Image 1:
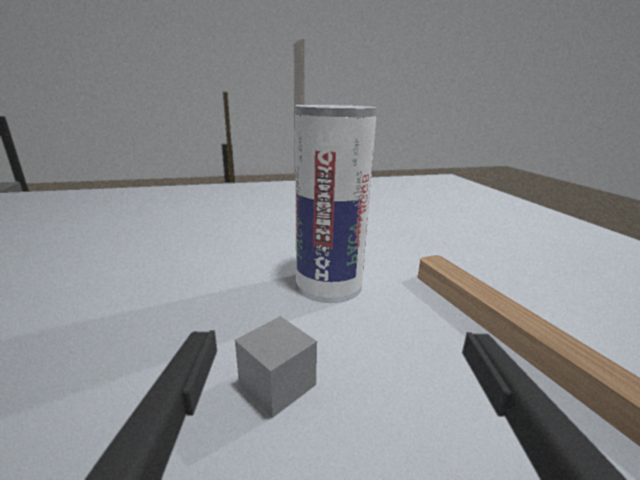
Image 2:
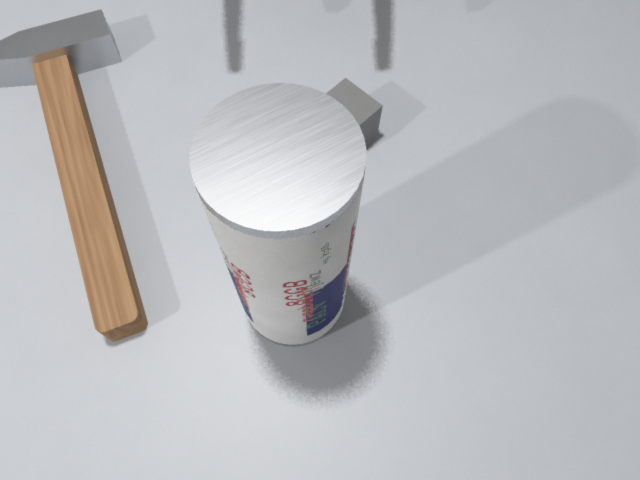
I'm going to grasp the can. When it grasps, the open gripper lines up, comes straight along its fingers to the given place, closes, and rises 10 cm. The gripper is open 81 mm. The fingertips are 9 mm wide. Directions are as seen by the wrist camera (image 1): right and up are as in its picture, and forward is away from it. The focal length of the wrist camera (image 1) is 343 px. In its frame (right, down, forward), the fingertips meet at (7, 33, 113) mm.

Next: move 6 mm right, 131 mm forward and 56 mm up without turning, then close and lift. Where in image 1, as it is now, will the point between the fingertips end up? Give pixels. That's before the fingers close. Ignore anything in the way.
(338, 208)

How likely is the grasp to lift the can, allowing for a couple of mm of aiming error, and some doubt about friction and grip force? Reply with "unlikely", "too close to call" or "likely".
likely

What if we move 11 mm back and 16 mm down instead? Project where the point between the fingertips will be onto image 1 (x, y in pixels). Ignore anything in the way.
(343, 406)
